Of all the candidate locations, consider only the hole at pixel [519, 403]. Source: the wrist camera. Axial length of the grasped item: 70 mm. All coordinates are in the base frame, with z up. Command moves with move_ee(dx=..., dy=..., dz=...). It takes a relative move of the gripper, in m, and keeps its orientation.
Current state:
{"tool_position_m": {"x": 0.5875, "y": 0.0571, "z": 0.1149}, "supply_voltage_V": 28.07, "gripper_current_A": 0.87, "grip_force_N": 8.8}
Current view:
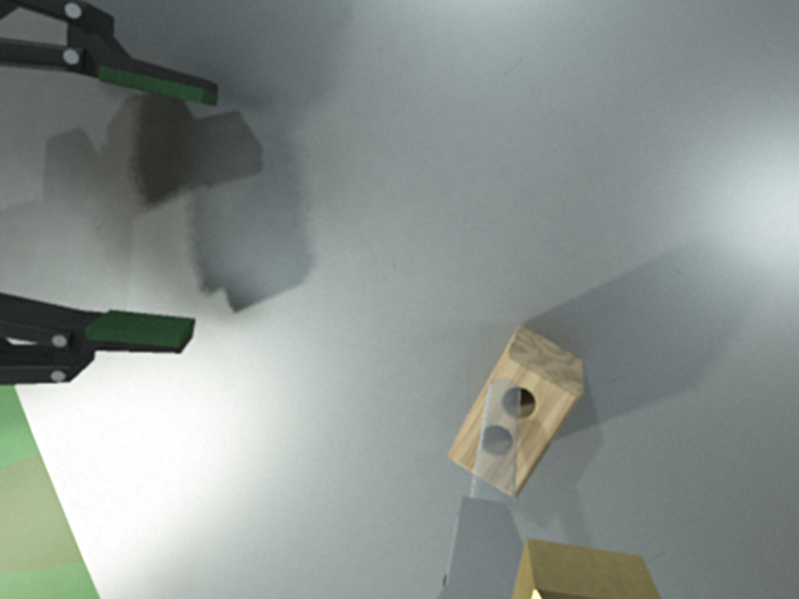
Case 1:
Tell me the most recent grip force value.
8.8 N
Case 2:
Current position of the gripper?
{"x": 0.5875, "y": 0.0571, "z": 0.1149}
